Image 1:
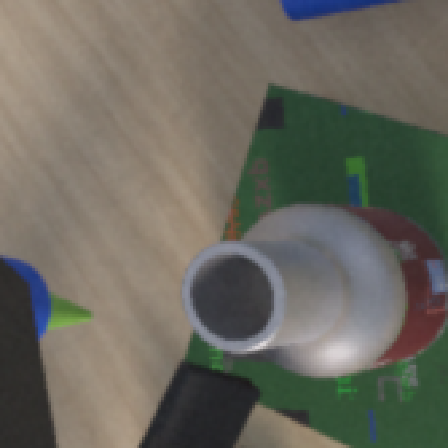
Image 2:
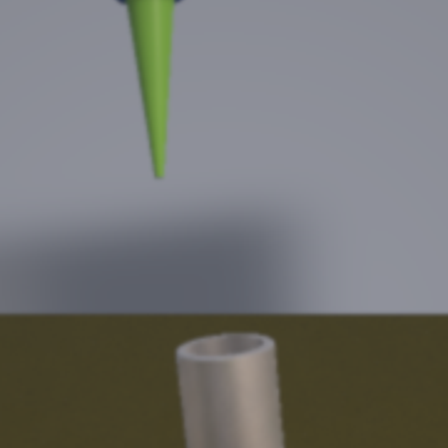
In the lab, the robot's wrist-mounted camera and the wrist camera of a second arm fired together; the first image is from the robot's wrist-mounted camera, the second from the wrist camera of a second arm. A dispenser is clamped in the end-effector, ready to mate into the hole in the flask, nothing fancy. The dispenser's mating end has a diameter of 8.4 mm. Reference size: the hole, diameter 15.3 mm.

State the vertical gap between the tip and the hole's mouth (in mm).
33
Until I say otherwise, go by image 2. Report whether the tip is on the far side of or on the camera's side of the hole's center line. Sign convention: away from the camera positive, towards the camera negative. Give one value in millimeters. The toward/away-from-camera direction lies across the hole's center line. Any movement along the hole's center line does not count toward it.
-7
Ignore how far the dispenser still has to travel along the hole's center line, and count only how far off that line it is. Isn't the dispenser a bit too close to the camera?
Yes
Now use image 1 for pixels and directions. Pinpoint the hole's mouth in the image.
x=231, y=296
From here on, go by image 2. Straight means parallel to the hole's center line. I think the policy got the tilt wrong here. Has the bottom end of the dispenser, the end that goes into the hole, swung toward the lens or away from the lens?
toward
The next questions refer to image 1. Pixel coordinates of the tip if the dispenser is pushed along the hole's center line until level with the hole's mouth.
x=174, y=306
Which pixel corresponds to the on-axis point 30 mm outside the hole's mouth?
x=158, y=303
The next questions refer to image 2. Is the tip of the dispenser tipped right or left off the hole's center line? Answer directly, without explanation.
Left
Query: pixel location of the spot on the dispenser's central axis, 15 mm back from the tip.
x=154, y=89
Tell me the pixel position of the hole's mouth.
x=224, y=345
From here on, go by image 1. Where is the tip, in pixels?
x=88, y=315
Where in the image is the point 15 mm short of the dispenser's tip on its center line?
x=51, y=311
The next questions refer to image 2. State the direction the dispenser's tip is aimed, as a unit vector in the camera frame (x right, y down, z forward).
[0.04, 0.99, 0.14]
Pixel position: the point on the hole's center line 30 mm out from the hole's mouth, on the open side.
x=209, y=189
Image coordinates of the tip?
x=159, y=177
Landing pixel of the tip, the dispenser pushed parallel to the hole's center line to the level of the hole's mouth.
x=180, y=359
